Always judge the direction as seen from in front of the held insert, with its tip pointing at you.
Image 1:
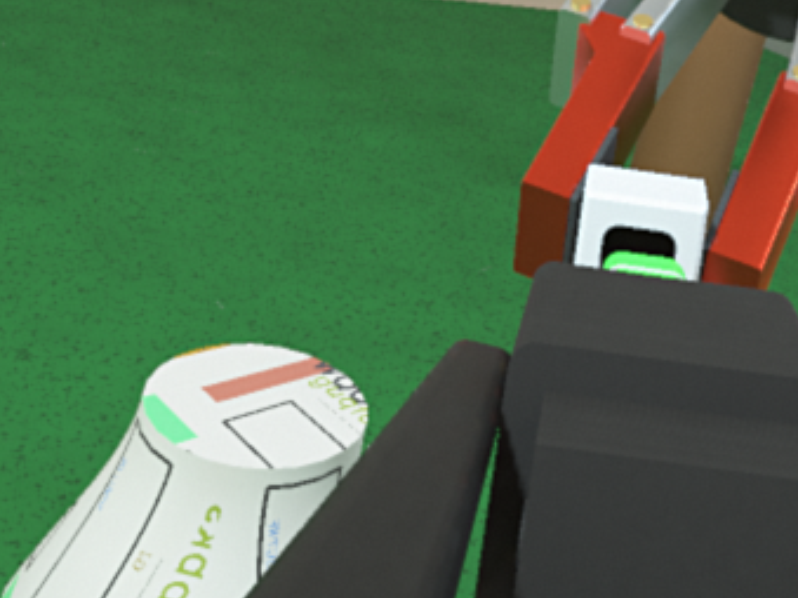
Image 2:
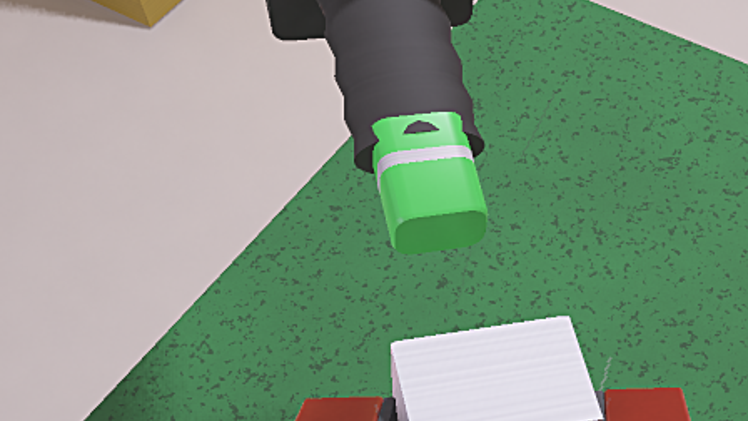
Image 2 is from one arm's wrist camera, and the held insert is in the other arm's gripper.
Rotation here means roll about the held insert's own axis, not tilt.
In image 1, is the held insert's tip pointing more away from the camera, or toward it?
Away

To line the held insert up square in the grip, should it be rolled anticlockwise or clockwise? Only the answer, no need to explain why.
Anticlockwise

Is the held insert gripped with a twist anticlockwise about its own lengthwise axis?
No
